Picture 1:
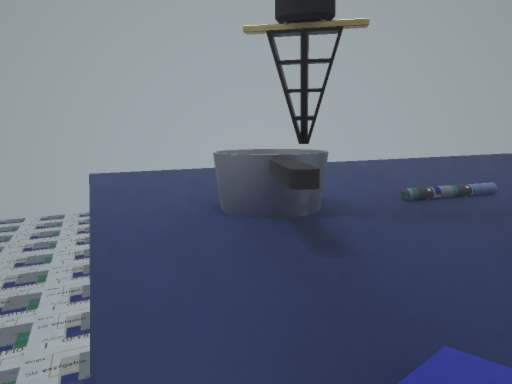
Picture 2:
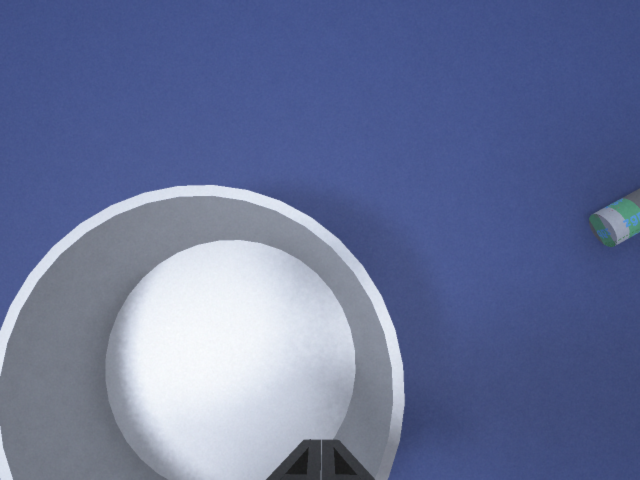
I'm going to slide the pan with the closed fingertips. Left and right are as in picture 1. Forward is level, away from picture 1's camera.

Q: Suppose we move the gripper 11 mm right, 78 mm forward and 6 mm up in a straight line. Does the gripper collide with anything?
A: No
